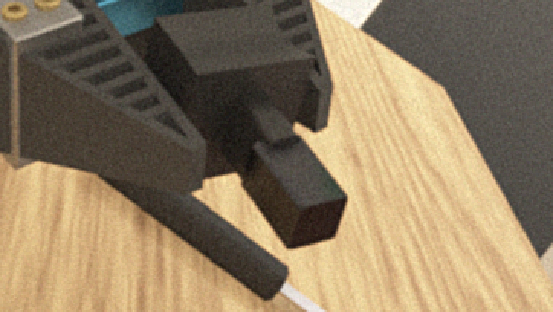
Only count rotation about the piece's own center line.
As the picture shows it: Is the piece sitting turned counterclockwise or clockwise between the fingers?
Clockwise
